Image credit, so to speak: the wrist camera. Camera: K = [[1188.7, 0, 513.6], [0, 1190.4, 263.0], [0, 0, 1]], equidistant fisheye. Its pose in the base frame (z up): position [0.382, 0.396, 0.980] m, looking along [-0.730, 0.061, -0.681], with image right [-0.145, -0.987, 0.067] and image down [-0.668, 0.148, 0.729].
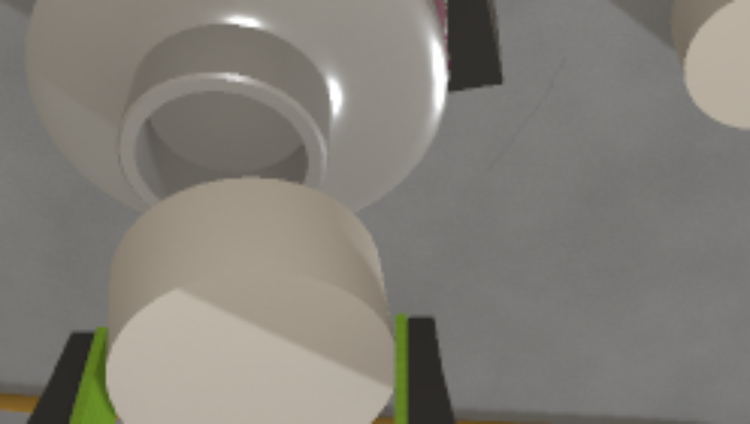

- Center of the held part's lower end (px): x=245, y=282
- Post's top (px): x=220, y=160
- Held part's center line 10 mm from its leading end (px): x=249, y=343
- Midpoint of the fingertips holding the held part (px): x=253, y=349
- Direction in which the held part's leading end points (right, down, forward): [-0.21, -0.68, 0.70]
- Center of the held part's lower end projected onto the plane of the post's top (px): x=258, y=175
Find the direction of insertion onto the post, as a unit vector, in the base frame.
[0.00, 0.00, -1.00]
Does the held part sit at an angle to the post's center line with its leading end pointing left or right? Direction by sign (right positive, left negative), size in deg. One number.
-7.2
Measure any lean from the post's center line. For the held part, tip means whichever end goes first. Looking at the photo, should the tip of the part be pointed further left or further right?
It should be pointed further right.
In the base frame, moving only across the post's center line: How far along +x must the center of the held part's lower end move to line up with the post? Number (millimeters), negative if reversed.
3.7
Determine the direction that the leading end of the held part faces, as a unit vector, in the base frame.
[-0.03, 0.15, -0.99]
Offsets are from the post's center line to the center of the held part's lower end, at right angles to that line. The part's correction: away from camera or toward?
Toward the camera.
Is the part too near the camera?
No
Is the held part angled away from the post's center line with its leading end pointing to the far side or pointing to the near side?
Far side
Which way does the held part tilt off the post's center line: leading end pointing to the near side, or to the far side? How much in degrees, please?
4.9 degrees to the far side
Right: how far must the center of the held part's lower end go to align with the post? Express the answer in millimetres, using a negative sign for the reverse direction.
-5.2
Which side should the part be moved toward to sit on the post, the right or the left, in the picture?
left
